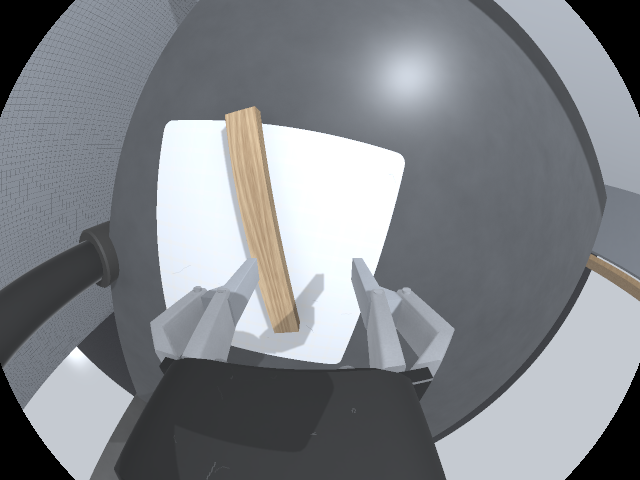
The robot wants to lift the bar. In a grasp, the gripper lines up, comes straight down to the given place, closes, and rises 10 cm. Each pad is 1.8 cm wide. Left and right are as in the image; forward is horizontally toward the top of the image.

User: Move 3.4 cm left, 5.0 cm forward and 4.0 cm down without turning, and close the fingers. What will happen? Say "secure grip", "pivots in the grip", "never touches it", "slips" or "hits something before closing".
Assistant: secure grip

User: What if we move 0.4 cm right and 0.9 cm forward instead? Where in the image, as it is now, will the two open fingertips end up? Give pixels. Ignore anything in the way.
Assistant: [262, 258] and [358, 258]

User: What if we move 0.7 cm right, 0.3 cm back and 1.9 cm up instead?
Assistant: [261, 286] and [366, 286]

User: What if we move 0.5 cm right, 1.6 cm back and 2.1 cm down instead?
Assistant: [272, 276] and [353, 275]

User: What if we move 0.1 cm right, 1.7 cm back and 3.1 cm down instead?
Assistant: [269, 271] and [346, 271]

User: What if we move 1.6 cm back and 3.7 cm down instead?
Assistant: [270, 267] and [344, 267]

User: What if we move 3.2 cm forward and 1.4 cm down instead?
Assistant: [258, 221] and [351, 220]

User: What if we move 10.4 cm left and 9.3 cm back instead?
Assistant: [181, 342] and [236, 352]
